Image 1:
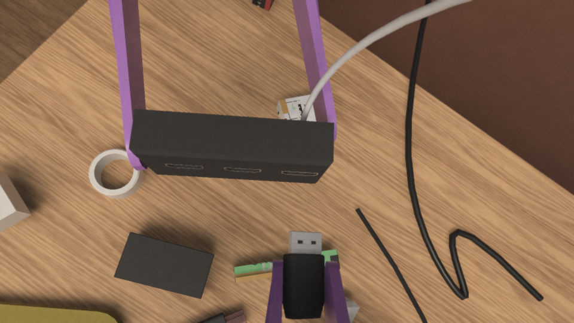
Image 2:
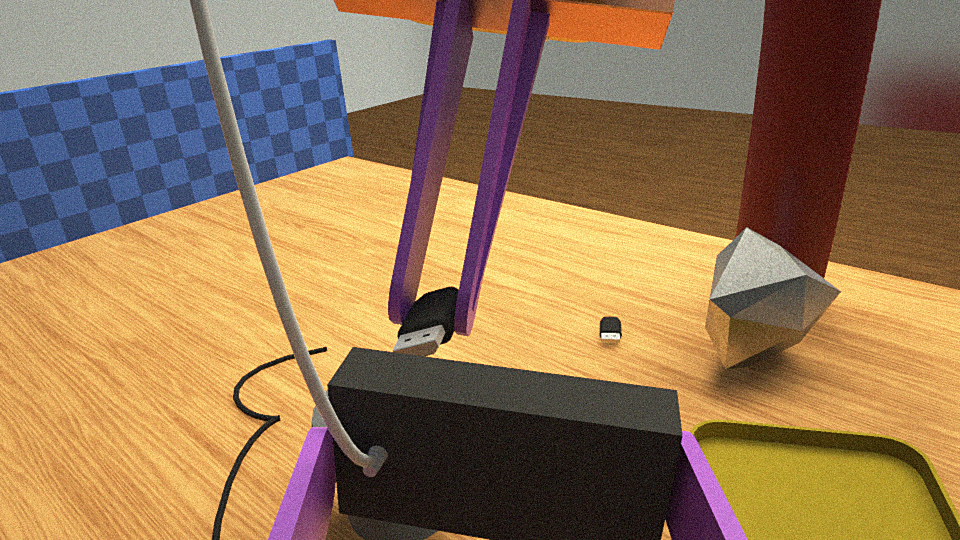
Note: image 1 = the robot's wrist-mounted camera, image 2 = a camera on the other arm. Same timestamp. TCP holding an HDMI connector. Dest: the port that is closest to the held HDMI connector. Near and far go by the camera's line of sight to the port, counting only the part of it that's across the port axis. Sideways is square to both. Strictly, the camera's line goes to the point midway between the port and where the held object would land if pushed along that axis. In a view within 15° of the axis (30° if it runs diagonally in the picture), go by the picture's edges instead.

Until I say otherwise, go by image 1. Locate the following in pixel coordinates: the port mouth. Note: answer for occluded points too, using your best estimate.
x=299, y=173

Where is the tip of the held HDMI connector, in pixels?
x=304, y=231

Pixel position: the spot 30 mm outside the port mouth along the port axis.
x=296, y=245

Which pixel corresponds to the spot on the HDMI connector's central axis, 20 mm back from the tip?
x=303, y=282

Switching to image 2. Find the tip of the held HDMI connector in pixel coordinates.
x=416, y=351

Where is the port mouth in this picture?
x=400, y=407

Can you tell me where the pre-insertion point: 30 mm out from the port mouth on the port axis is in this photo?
x=430, y=345

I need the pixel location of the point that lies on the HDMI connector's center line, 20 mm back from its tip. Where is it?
x=432, y=318

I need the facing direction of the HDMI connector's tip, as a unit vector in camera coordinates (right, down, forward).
[-0.17, 0.42, -0.89]

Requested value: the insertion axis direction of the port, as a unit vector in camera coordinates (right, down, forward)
[-0.19, 0.43, -0.88]

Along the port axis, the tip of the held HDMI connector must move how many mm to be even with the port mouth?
24 mm

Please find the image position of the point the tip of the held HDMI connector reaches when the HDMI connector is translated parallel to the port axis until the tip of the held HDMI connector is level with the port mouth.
x=390, y=403

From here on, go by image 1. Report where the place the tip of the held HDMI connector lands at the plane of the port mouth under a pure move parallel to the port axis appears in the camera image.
x=306, y=173

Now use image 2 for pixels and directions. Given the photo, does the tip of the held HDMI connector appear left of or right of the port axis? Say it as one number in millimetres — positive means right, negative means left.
-3

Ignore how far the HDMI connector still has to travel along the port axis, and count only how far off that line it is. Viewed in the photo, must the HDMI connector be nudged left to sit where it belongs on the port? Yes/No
No

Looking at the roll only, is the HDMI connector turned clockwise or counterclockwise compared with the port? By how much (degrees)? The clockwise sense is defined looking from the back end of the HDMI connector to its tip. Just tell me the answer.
23° clockwise

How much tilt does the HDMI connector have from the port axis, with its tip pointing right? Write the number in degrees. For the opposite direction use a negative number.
1

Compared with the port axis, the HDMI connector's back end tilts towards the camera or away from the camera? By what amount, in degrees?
1° away

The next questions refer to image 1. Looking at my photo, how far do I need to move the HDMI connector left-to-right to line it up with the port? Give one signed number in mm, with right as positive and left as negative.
-3 mm
